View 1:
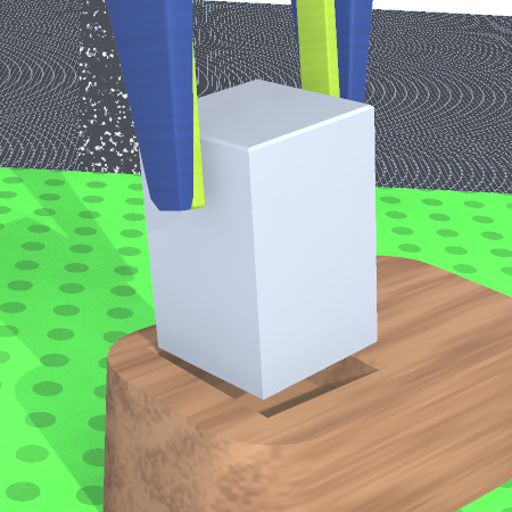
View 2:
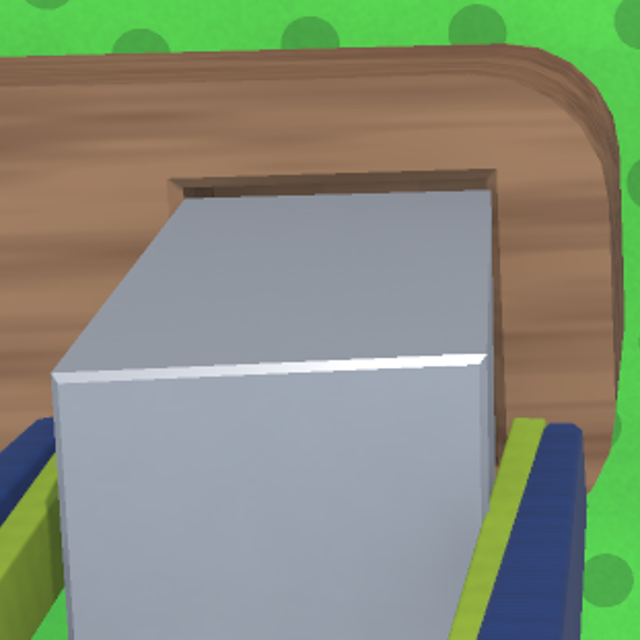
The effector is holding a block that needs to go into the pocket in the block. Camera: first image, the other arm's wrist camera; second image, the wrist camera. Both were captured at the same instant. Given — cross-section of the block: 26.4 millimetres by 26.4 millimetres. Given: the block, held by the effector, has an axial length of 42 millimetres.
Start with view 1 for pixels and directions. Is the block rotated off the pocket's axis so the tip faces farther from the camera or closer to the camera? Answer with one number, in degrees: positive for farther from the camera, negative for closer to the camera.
1
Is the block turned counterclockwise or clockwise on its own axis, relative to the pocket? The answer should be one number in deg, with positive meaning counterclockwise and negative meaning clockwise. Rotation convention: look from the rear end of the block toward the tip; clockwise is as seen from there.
-2
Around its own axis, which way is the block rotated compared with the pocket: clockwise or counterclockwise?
clockwise
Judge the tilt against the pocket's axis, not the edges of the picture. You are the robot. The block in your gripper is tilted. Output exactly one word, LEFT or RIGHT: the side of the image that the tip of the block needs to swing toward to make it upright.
LEFT
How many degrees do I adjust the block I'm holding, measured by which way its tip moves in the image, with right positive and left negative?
-7°
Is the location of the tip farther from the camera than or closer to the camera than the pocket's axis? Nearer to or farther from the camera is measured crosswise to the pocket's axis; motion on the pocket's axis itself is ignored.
closer
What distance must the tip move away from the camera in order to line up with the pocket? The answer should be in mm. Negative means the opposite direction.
1.1
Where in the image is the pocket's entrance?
[267, 356]
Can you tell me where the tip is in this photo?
[266, 346]
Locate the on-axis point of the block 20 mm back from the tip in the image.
[260, 239]
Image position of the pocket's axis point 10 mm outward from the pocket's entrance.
[272, 304]
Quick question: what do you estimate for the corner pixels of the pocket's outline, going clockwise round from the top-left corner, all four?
[155, 348], [267, 308], [381, 365], [267, 413]
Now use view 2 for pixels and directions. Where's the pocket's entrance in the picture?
[340, 332]
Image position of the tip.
[345, 333]
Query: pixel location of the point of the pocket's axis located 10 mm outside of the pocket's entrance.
[315, 365]
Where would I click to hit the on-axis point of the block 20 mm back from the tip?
[320, 423]
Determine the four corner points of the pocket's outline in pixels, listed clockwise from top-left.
[179, 189], [485, 180], [496, 471], [196, 483]
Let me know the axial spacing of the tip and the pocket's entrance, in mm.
2.4
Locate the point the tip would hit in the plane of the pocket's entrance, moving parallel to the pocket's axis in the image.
[351, 326]
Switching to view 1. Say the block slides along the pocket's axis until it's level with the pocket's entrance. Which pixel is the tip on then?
[265, 359]
